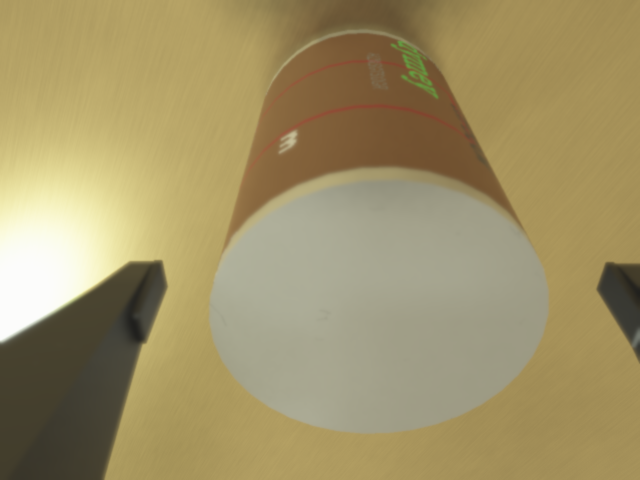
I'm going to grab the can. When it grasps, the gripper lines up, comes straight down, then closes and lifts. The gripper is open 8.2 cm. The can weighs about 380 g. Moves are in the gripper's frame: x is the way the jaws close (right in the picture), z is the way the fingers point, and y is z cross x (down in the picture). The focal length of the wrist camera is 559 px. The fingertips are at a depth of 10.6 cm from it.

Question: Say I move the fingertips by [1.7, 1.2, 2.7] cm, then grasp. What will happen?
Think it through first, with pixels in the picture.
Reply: Open fingertips: [270, 244] and [612, 245]
Their height above the table: 9.1 cm
Way in: a finger hits the can at [260, 285].
Answer: A finger hits the can on the way in.

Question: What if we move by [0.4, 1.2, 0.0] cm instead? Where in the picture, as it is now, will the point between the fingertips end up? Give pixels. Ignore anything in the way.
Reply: [397, 321]

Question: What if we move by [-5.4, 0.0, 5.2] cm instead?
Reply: [165, 154]
